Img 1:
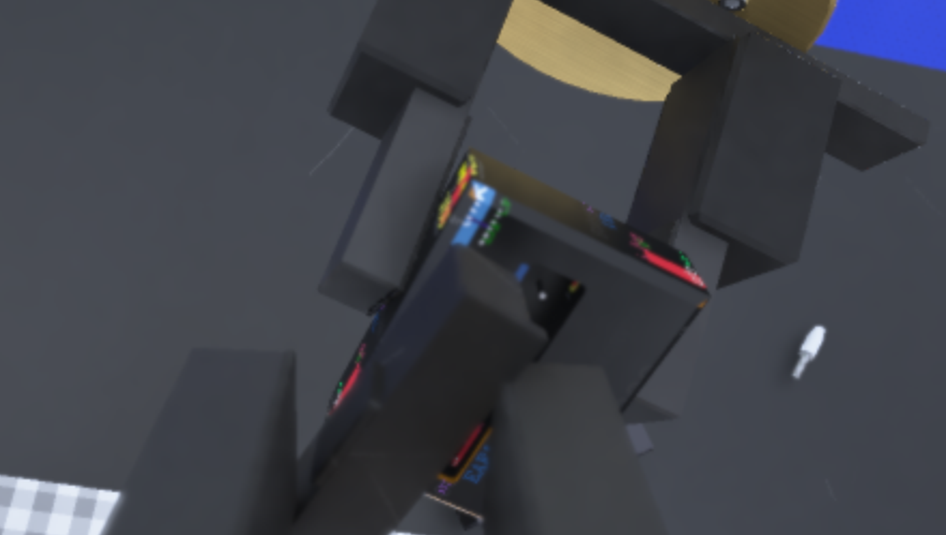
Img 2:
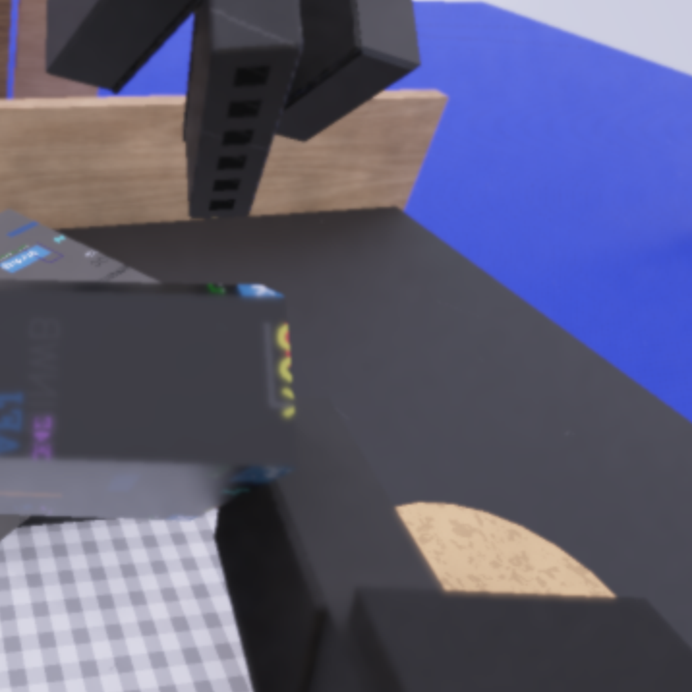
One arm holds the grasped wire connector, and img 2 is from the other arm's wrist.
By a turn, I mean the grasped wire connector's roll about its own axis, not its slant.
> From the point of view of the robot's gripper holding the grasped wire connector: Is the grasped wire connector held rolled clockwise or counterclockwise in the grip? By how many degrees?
30° clockwise
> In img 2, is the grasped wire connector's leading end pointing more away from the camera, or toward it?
toward
